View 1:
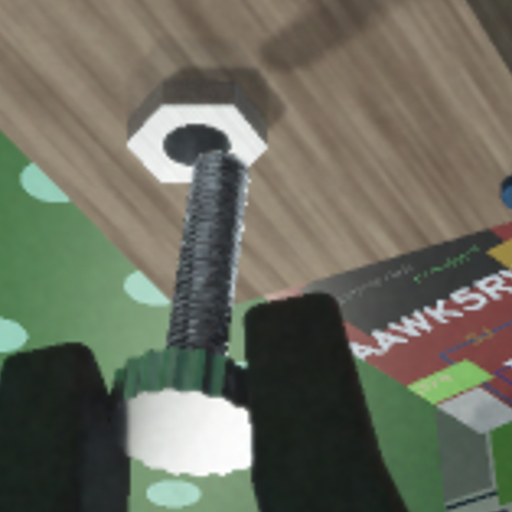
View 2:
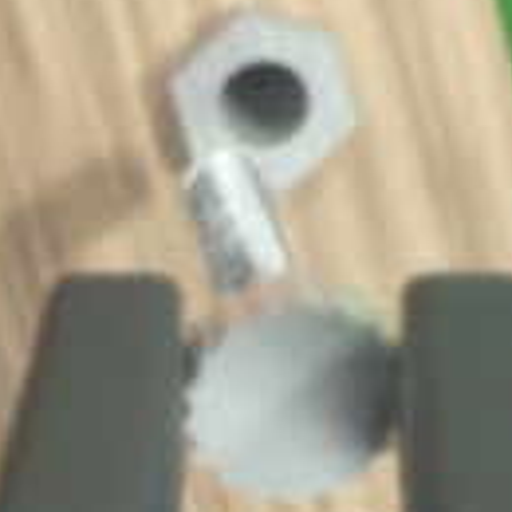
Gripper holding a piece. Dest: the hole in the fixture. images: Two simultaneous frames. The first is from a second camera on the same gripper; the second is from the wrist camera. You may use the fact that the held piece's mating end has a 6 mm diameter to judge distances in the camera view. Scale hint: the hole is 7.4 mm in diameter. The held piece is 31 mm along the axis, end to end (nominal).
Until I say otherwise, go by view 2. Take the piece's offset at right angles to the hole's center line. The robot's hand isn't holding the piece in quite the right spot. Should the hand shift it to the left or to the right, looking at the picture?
It should shift it to the right.
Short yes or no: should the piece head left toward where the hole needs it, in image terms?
No
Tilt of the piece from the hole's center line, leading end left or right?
left
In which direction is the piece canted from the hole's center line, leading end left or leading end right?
left
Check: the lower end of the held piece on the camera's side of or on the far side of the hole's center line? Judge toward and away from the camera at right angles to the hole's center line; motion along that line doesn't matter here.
far side
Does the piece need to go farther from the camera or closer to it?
Closer to the camera, by 3.3 mm.
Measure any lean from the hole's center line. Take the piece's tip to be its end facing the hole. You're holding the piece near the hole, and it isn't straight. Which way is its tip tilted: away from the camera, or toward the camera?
toward
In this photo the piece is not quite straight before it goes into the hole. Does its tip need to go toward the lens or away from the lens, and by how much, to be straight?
Away from the lens, 3°
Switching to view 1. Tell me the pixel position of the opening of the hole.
(196, 145)
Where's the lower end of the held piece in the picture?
(221, 167)
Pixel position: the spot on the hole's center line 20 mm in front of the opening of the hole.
(195, 303)
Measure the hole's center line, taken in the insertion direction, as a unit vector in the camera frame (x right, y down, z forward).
[0.01, -0.72, 0.69]
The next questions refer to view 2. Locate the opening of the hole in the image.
(264, 104)
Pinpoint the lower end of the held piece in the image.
(223, 186)
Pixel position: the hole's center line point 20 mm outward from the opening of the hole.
(284, 212)
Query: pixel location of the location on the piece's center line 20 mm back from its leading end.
(268, 319)
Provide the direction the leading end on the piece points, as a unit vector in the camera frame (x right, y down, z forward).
[-0.18, -0.31, 0.93]
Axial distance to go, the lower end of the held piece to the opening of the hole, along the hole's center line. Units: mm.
6.7 mm
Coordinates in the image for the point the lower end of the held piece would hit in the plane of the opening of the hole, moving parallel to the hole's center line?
(218, 151)
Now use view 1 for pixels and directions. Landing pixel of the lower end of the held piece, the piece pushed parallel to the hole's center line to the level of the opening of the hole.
(221, 118)
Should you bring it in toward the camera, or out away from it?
Out away from it
